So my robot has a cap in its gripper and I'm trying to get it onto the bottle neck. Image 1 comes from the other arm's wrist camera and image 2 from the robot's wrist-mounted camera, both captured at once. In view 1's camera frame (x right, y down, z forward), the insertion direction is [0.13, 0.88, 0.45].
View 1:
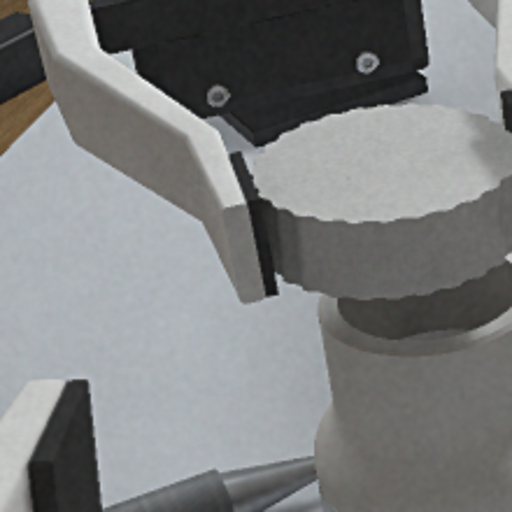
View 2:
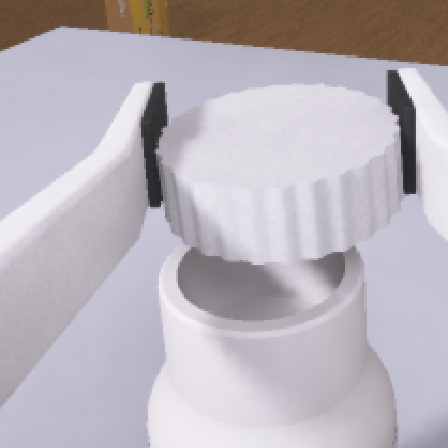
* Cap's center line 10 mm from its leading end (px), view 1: [386, 178]
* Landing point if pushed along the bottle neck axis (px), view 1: [402, 302]
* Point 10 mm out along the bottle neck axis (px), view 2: [257, 218]
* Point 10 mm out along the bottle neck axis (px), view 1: [422, 239]
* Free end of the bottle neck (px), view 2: [260, 266]
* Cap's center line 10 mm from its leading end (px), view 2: [278, 146]

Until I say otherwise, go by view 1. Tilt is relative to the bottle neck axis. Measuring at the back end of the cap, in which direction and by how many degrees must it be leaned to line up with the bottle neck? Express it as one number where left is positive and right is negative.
+2°

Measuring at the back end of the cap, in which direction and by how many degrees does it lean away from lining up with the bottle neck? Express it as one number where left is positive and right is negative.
-2°

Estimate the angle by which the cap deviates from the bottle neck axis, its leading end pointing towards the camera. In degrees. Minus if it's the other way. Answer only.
0

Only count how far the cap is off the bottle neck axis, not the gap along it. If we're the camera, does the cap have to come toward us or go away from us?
away from us
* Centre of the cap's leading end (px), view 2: [283, 195]
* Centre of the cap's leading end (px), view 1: [392, 232]
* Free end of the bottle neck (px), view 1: [429, 290]
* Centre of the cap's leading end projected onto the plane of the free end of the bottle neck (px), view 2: [288, 258]

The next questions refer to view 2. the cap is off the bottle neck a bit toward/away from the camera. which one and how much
away, 2 mm

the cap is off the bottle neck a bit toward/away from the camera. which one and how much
away, 2 mm
